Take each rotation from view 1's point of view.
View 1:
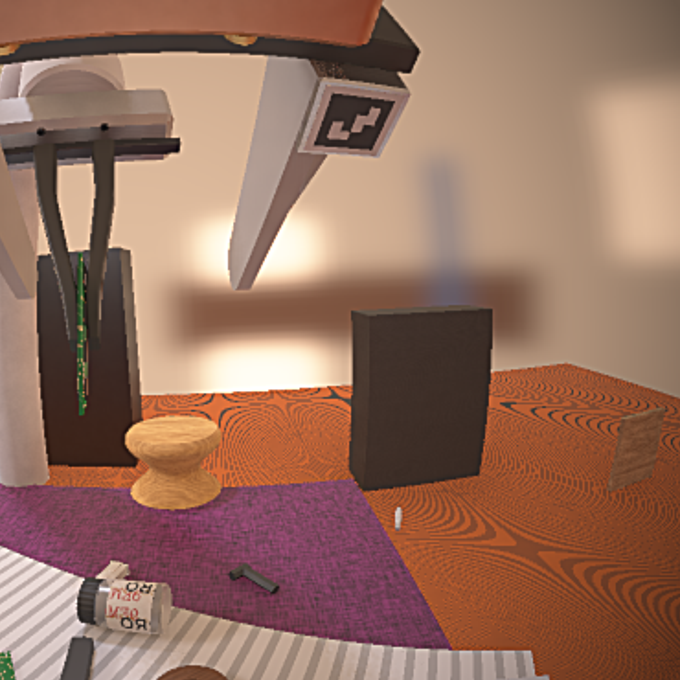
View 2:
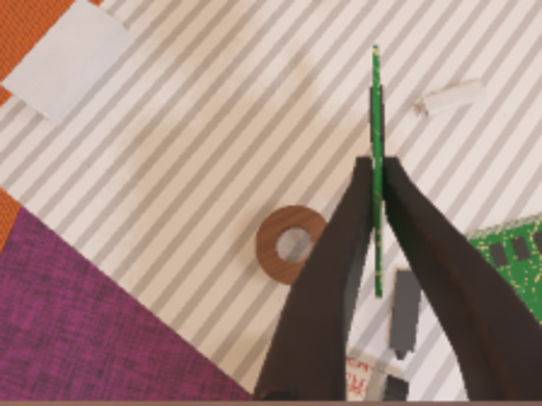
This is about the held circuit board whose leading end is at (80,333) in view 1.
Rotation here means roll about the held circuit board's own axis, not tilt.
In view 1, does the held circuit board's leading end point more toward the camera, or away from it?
toward
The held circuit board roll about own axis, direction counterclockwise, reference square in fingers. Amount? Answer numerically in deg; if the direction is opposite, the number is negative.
-4
